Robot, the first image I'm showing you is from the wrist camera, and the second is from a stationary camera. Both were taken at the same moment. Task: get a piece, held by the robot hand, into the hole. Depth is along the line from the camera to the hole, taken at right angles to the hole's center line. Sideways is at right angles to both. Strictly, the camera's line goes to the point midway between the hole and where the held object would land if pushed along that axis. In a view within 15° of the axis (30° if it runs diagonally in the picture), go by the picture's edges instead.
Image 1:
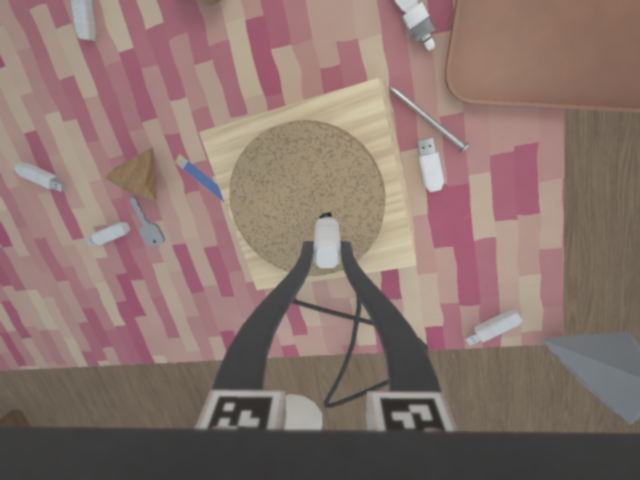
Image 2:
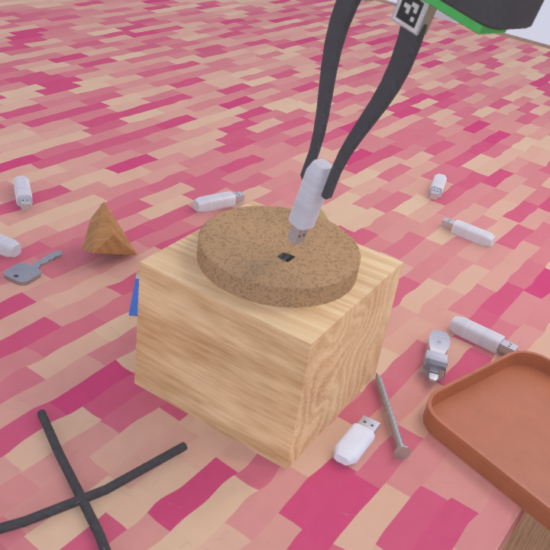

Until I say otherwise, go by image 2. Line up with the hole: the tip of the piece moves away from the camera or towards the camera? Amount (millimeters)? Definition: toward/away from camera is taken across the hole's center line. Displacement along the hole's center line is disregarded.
Away, 0.2 mm
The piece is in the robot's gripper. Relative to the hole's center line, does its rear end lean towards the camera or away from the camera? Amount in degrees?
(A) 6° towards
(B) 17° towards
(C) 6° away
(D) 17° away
A
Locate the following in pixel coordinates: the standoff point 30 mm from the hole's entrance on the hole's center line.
(293, 211)
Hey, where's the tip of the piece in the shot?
(294, 239)
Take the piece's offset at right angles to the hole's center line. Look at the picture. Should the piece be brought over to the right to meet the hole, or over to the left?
left
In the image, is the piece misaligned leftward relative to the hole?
No
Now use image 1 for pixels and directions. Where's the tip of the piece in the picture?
(327, 223)
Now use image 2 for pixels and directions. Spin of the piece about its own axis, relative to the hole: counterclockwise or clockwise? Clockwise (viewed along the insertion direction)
Clockwise
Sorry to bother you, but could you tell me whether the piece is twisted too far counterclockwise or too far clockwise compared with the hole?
Clockwise
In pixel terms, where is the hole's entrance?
(285, 257)
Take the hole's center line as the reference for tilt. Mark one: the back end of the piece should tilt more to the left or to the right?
left
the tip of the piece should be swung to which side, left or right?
right
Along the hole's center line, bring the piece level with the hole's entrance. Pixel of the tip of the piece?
(291, 258)
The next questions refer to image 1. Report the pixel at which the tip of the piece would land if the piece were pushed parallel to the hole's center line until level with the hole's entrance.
(330, 216)
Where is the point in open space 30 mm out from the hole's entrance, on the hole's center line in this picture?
(316, 237)
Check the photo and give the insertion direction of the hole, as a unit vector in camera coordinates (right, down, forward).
[0.20, -0.37, 0.91]
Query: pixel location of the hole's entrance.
(326, 219)
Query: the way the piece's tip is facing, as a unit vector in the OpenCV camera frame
[0.01, -0.34, 0.94]
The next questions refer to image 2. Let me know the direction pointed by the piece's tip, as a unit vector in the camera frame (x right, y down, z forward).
[-0.28, 0.76, 0.59]
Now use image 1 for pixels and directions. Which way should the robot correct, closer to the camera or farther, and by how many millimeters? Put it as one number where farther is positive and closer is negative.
+3.2 mm
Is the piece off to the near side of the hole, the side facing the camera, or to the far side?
near
